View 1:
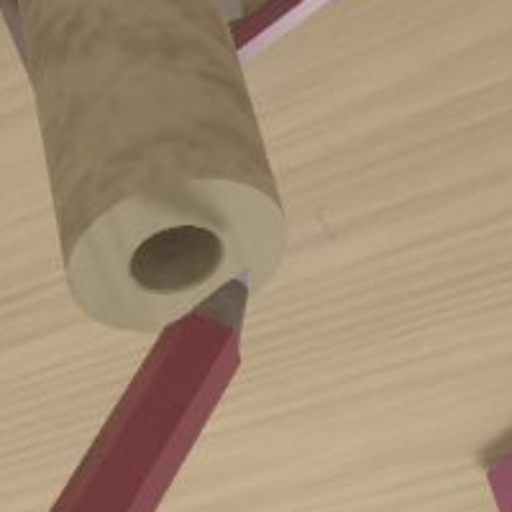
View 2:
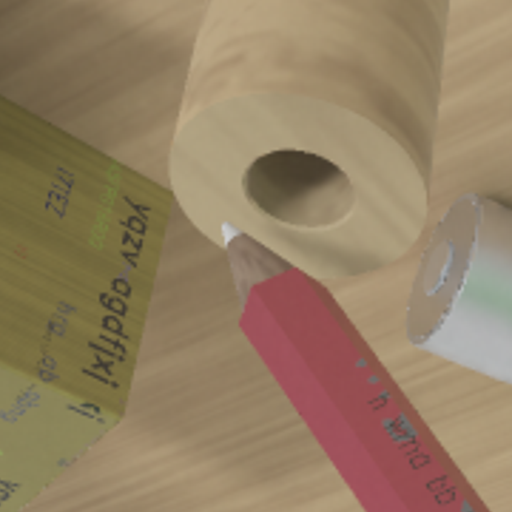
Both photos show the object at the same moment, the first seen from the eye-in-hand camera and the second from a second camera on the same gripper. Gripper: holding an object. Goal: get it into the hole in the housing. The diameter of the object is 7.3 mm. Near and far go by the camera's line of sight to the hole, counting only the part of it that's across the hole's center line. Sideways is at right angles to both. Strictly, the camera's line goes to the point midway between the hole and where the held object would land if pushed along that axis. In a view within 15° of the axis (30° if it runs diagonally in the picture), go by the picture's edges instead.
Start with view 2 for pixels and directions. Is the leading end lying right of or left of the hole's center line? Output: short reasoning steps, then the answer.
Leading end at (226, 225), hole at (300, 192)
Gap along the axis ≈ 2.5 mm
Pushed straight in, it lands at (230, 203)
Its miss has a component of 66.5 px left
Scale that way ≈ 13.28 px/mm
Offset = 66.5 / 13.28 = 5.0 mm
Answer: Left
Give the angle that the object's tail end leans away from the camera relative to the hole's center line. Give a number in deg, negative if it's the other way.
-14
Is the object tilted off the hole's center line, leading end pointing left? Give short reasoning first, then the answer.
Leading end at (226, 225)
20 mm back along its center line: (342, 390)
If it were straight, that would be at (185, 429)
The difference has a component of 146.3 px right
At about 14.38 px/mm, that's 146.3 / 14.38 = 10.2 mm
Its tail end leans asin(10.2 / 20) = 31° that way, so its leading end points left
Answer: Yes
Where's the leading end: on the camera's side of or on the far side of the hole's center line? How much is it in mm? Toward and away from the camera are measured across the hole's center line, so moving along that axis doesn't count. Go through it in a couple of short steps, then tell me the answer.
View 2: leading end at (226, 225), hole at (300, 192)
View 1: leading end at (247, 271), hole at (175, 260)
Let g be the gap along the axis, d the offset away from view 2's camera, and s the offset to the right in view 2
s ≈ -5.0 mm
In view 2 it looks 3.8 mm out along the axis: 0.72 g + 0.69 d + 0.02 s = 3.8
In view 1 it looks 2.6 mm out along the axis: 0.75 g - 0.48 d - 0.46 s = 2.6
Solving: g = 2.4 mm, d = 3.1 mm
Answer: 3.1 mm to the far side
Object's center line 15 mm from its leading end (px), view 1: (180, 381)
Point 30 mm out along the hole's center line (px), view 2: (247, 506)
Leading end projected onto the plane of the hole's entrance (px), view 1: (241, 251)
